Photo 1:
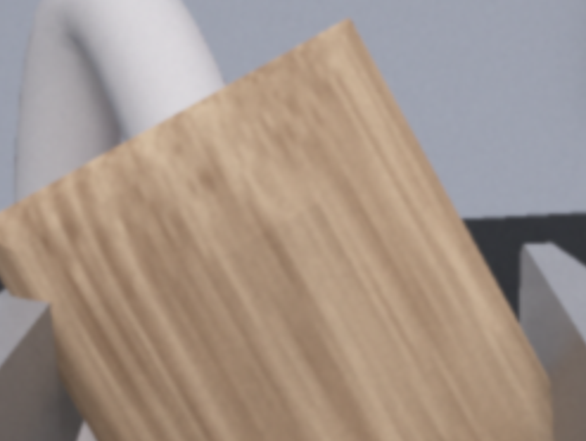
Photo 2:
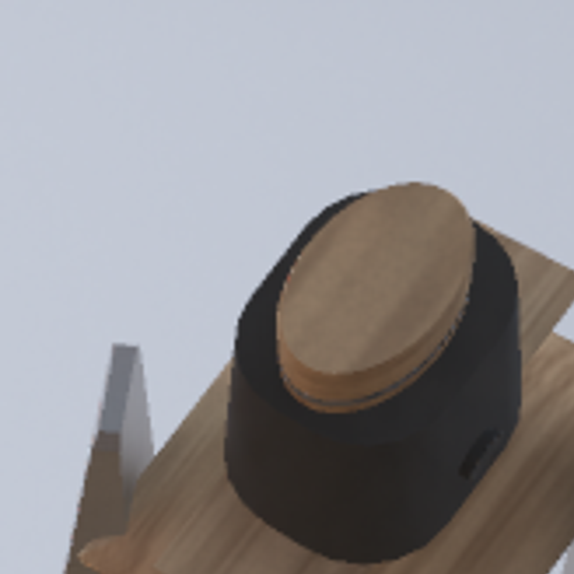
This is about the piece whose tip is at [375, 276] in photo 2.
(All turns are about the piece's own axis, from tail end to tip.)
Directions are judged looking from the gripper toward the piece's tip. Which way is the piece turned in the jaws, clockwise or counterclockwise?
Counterclockwise
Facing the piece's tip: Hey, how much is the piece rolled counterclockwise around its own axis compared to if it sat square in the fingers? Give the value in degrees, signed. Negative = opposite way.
-28
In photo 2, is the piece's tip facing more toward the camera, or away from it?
Toward
